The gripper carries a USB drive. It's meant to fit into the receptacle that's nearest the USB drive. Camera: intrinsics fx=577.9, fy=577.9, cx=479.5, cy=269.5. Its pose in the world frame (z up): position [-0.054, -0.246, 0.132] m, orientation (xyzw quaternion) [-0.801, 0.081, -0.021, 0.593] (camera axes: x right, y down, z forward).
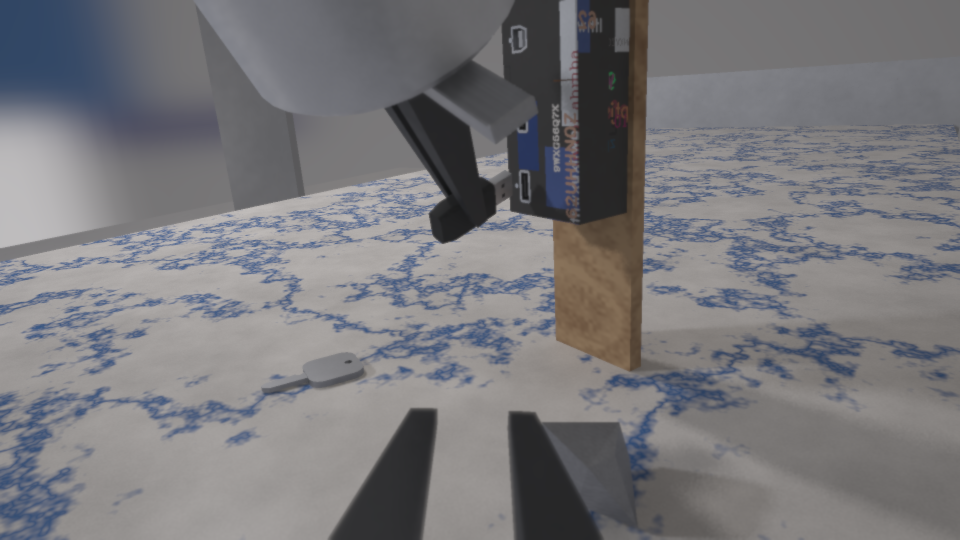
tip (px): (509, 182)
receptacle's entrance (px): (524, 186)
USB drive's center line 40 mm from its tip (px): (438, 227)
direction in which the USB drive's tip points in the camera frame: [0.74, -0.52, 0.42]
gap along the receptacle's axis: 0.90 cm
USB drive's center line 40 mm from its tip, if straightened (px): (431, 196)
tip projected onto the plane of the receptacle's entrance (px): (524, 179)

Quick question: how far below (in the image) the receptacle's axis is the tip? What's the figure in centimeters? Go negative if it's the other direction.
-0.31

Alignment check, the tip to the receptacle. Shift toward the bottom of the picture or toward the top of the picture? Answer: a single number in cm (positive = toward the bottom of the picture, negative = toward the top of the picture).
0.31

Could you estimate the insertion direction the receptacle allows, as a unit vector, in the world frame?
[0.89, 0.46, 0.00]

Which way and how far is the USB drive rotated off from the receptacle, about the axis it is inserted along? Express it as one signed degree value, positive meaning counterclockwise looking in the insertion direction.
-23°

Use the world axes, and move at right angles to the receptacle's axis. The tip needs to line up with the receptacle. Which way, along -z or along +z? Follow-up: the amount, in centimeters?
-z, 0.31 cm

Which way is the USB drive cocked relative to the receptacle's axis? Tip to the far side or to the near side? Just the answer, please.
near side

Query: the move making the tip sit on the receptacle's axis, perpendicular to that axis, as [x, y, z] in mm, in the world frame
[0.0, 0.0, -3.1]

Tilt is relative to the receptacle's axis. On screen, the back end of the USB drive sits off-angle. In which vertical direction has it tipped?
Down

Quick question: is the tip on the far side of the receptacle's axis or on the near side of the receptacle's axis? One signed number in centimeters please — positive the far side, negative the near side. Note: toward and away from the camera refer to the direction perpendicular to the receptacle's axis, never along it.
-0.06
